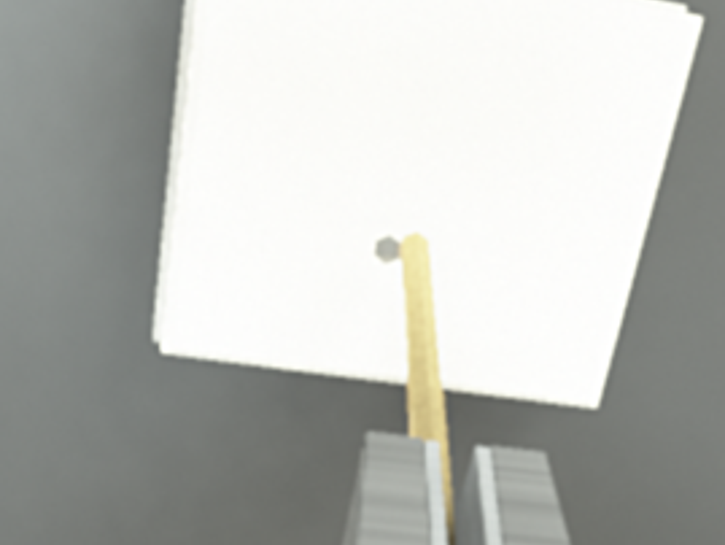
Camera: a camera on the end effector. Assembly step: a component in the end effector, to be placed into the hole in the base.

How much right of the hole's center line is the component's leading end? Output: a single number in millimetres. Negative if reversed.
+2.2

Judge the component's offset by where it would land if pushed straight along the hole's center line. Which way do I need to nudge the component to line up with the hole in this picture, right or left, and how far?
Left, 2.2 mm

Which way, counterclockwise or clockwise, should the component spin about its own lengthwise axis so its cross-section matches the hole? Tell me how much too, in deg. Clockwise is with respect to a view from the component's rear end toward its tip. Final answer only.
2.2° clockwise

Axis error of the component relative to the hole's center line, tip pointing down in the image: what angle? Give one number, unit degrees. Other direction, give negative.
-19.5

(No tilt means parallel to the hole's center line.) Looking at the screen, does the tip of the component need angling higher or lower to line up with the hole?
Lower

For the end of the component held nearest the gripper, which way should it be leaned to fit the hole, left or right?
right

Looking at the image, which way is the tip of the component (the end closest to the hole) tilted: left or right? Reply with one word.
right

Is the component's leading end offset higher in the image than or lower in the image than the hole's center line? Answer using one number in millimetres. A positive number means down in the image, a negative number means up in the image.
-2.6

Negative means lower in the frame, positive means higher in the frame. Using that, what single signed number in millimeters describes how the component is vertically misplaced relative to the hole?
+2.6 mm

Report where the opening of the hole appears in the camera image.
(387, 249)

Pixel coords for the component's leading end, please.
(414, 243)

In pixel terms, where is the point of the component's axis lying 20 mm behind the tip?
(420, 332)

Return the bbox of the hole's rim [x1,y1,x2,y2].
[372, 234, 401, 265]

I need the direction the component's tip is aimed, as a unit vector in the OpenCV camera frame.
[-0.01, -0.73, 0.69]

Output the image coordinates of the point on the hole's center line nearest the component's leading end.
(397, 264)

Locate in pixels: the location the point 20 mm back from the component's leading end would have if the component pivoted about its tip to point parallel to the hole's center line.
(444, 279)

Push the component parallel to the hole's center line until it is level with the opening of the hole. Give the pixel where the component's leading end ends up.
(403, 230)
